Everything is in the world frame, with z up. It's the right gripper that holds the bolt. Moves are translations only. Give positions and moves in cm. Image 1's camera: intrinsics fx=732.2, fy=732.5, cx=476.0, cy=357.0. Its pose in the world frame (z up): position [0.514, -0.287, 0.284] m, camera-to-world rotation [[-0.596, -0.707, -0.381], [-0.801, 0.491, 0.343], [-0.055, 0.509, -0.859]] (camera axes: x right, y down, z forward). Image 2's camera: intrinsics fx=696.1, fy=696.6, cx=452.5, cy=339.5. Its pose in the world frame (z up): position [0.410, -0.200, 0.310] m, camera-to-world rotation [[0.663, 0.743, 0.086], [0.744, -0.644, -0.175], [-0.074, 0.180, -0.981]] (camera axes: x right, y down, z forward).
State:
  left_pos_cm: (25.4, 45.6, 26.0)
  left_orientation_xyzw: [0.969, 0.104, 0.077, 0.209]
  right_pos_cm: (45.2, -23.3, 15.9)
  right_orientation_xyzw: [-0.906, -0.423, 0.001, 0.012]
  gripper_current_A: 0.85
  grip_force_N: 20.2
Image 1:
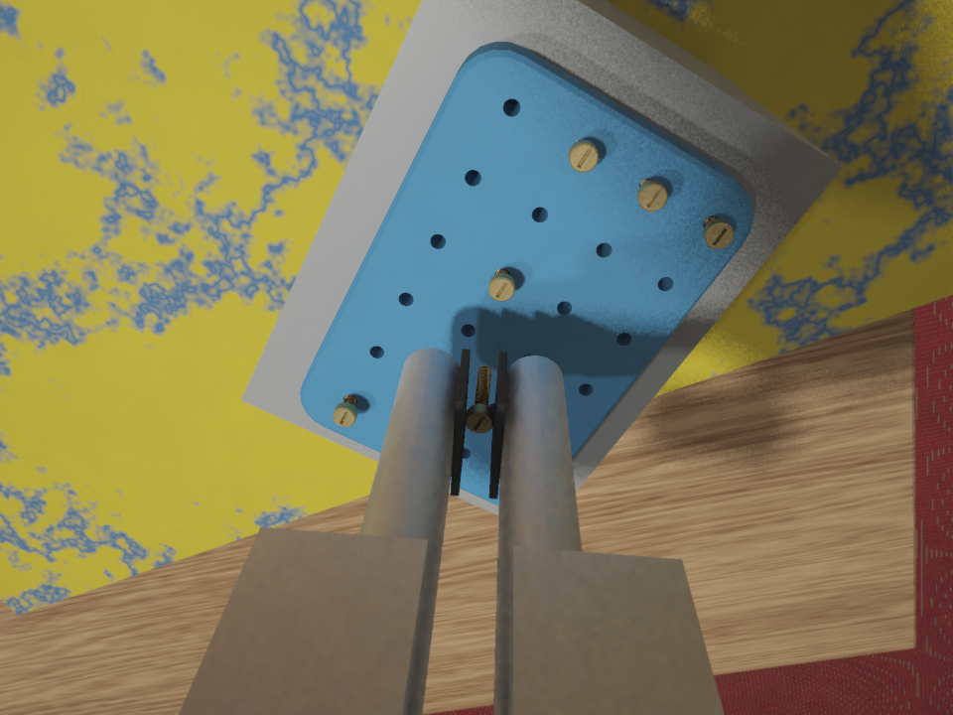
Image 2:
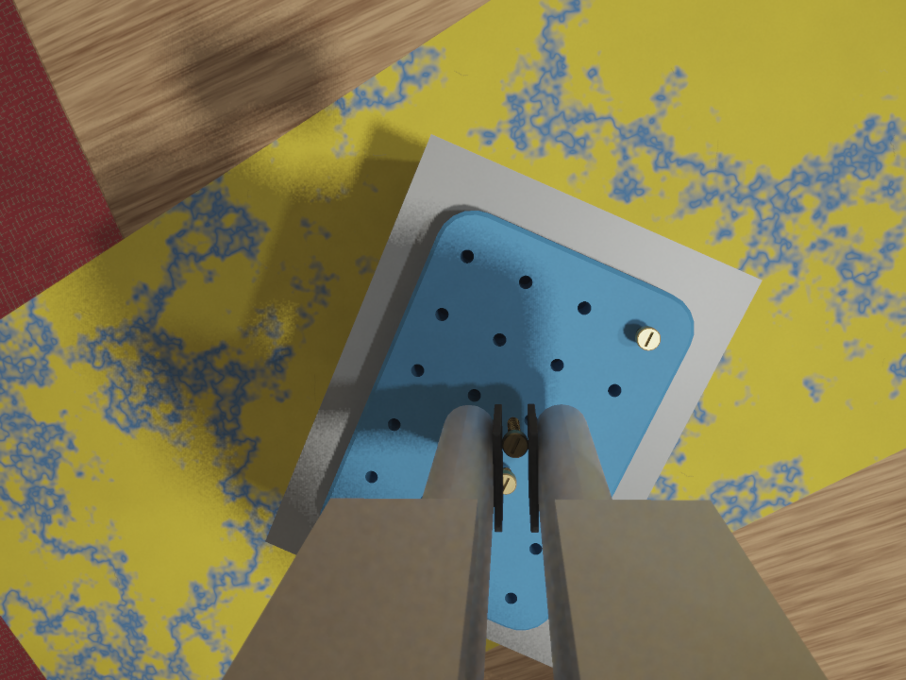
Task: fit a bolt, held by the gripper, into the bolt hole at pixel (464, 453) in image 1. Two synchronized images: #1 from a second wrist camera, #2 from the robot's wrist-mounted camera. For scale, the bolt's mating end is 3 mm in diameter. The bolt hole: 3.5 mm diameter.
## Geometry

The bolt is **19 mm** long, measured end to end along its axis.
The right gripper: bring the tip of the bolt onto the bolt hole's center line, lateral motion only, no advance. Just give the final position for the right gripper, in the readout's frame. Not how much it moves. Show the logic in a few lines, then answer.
Now at (45.2, -23.3, 15.9)
Move by (-2.3, 2.4, 0.0)
x: 45.2 - 2.3 = 42.9
y: -23.3 + 2.4 = -20.9
z: 15.9 + 0.0 = 15.9
Answer: (42.9, -20.9, 15.9)
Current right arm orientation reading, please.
[-0.906, -0.423, 0.001, 0.012]
